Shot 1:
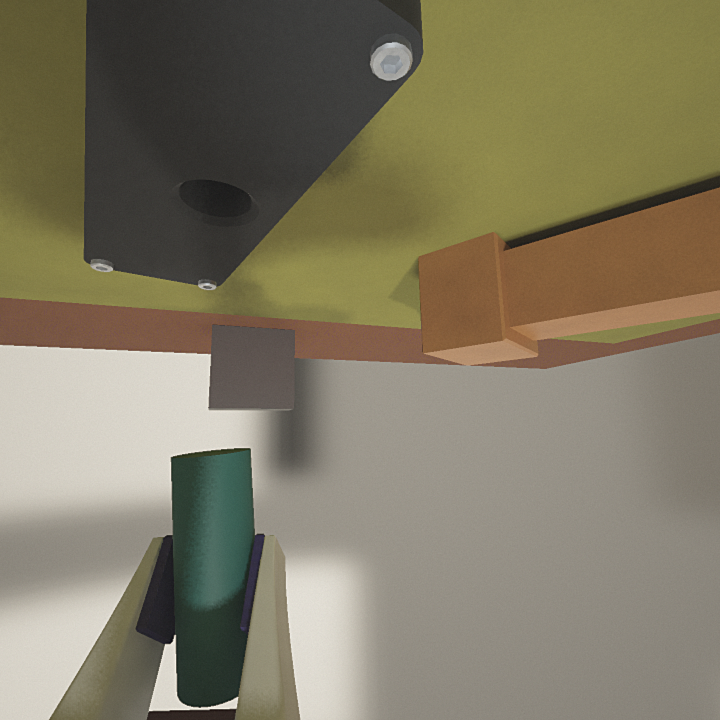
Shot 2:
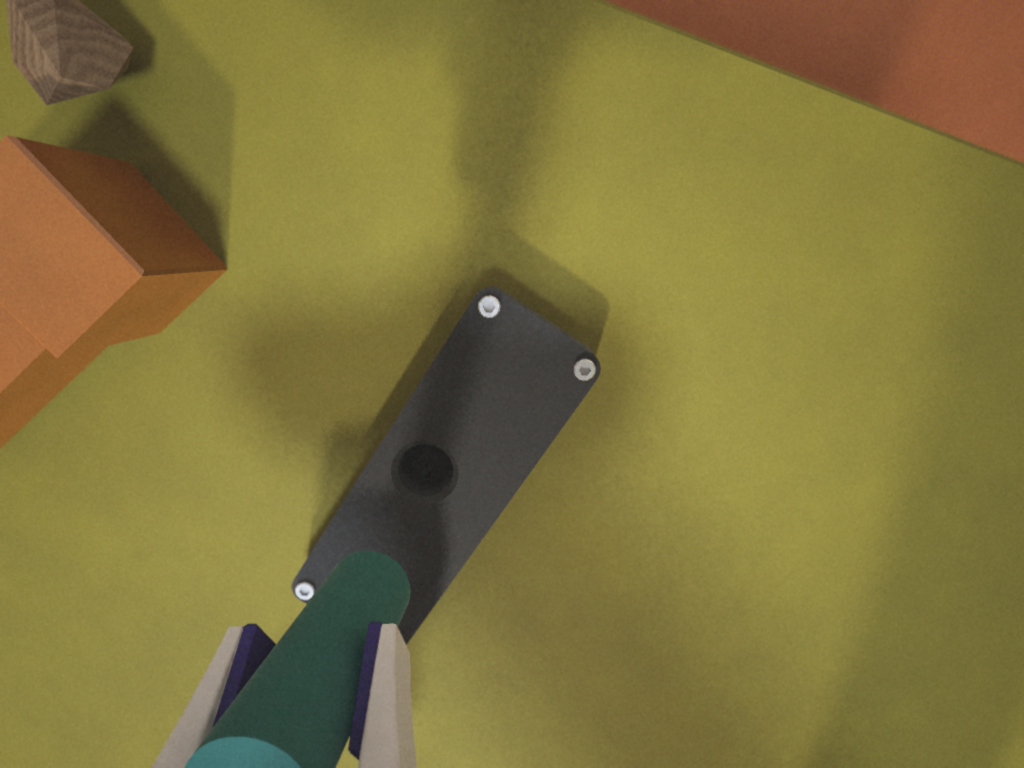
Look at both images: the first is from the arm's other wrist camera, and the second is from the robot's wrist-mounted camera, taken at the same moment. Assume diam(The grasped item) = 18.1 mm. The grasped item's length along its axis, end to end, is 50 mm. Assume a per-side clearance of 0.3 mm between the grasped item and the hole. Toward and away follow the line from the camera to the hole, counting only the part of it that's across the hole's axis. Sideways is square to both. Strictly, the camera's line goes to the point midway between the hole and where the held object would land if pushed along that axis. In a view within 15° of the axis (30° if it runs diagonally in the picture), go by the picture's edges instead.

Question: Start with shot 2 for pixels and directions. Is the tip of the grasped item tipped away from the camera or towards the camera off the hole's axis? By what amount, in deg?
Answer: away, 1.8°

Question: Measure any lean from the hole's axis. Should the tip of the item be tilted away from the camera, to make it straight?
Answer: No

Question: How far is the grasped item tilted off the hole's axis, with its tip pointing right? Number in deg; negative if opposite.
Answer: 4.7

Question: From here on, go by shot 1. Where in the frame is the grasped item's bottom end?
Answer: (212, 452)

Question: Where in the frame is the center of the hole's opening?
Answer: (216, 205)

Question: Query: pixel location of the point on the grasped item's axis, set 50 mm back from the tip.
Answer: (220, 677)

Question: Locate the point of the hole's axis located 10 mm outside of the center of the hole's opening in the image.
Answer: (214, 240)

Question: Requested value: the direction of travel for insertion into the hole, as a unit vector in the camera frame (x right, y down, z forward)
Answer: [-0.02, -0.98, 0.18]

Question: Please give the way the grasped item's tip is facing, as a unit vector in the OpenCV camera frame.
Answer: [-0.08, -0.99, 0.12]

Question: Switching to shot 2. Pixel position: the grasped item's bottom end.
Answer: (369, 588)

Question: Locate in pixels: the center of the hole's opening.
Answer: (424, 472)

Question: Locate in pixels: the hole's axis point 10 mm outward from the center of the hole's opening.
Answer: (419, 485)

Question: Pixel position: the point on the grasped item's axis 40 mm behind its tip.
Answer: (284, 734)

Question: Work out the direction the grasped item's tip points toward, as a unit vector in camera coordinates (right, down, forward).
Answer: [0.07, -0.18, 0.98]

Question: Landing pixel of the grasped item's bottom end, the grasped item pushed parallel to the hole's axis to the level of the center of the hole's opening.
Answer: (419, 472)

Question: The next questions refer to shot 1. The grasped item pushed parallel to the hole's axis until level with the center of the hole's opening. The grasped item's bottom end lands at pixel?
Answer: (223, 205)

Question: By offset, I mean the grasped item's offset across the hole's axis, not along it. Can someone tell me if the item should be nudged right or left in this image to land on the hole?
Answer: It should be nudged left.
